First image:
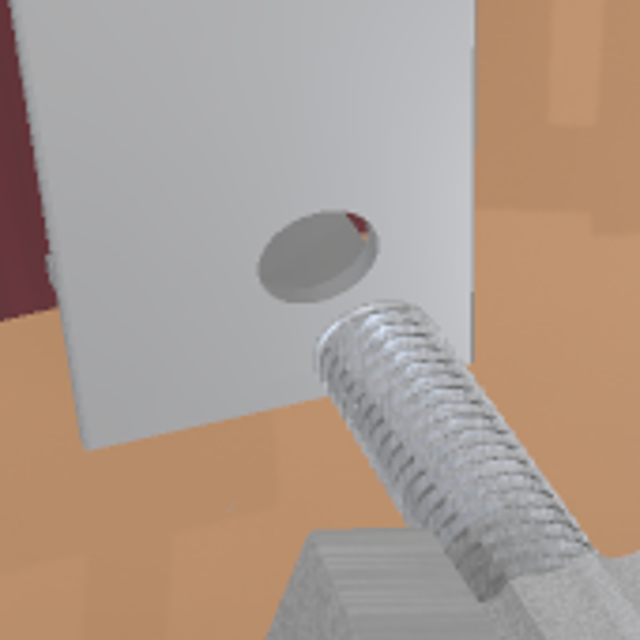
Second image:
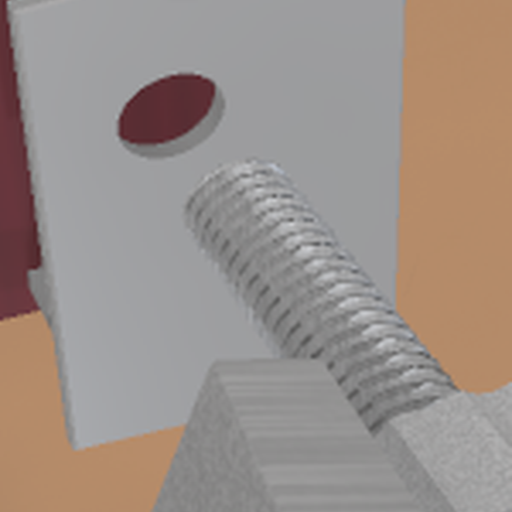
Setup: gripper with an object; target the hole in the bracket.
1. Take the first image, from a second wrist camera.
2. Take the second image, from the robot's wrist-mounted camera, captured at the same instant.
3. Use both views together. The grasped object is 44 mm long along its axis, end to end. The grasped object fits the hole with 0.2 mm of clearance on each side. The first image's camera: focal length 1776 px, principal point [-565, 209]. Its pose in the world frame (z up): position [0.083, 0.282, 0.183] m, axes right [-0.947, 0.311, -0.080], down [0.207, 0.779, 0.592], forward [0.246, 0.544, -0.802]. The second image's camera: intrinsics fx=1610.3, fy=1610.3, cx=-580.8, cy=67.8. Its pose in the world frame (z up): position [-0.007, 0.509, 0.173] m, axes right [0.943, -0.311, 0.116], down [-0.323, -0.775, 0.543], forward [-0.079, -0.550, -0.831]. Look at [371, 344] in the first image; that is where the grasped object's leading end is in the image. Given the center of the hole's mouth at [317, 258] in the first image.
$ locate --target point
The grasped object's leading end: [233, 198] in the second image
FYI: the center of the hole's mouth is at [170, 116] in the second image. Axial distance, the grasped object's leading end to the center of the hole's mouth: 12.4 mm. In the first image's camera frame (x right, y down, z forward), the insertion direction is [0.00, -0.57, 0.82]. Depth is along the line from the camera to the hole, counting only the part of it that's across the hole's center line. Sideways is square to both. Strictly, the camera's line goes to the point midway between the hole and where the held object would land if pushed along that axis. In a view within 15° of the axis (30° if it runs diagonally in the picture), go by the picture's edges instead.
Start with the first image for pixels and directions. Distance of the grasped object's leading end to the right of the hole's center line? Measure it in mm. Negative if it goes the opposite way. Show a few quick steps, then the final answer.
Tip at [371, 344], hole at [317, 258]
Gap along the axis ≈ 12.4 mm
Pushed straight in, it lands at [311, 256]
Its miss has a component of 4.5 px to the left
Scale that way ≈ 12.15 px/mm
Offset = 4.5 / 12.15 = 0.4 mm
Answer: -0.4

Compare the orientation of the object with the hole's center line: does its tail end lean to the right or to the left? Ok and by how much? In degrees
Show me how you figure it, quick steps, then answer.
Tip at [371, 344]
30 mm back along its center line: [550, 618]
If it were straight, that would be at [560, 617]
The difference has a component of 8.4 px to the left
At about 15.77 px/mm, that's 8.4 / 15.77 = 0.5 mm
Its tail end leans asin(0.5 / 30) = 1° that way, so its tip points to the right
Answer: Left, 1°
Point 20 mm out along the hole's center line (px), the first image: [421, 406]
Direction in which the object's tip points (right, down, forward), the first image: [0.02, -0.57, 0.82]
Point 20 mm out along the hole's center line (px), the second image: [265, 252]
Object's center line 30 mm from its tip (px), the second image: [418, 447]
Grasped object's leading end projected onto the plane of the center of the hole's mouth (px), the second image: [176, 118]

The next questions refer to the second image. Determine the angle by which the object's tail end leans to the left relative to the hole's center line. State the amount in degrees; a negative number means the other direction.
-1
